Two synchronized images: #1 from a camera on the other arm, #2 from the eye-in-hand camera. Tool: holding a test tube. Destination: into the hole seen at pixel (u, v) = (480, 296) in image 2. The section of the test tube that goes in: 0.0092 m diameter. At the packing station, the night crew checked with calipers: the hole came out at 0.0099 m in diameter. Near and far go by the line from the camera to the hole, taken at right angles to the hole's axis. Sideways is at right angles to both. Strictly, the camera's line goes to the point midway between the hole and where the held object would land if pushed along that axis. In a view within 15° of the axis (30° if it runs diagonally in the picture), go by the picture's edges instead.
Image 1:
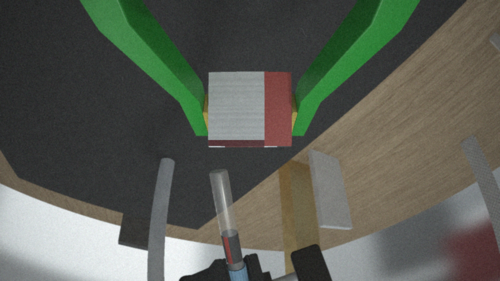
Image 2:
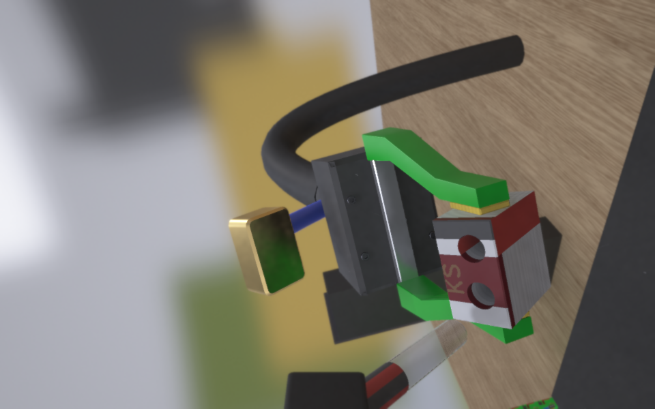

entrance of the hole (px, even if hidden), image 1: (234, 145)
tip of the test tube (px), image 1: (218, 170)
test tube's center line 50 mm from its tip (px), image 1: (233, 256)
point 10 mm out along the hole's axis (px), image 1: (234, 165)
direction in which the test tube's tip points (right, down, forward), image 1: [-0.13, -0.99, -0.11]
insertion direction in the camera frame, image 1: [0.00, -1.00, -0.04]
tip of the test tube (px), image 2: (455, 332)
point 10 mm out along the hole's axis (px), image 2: (465, 309)
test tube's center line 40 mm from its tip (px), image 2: (382, 387)
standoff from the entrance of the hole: 12.4 mm
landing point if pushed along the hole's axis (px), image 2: (473, 315)
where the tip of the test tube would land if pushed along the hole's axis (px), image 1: (217, 145)
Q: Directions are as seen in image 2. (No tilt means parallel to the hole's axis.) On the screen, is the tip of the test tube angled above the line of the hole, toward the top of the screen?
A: No
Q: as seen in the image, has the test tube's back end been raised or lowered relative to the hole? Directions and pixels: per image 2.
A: it's been raised.
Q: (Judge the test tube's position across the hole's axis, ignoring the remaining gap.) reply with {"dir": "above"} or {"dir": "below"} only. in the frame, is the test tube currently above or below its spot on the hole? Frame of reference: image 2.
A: {"dir": "below"}
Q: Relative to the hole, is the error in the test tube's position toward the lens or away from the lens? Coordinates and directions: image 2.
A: Away from the lens
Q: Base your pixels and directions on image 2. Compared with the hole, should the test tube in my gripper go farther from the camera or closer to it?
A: It should go closer to the camera.
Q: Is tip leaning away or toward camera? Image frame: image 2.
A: away
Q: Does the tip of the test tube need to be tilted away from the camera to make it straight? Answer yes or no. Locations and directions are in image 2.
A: no
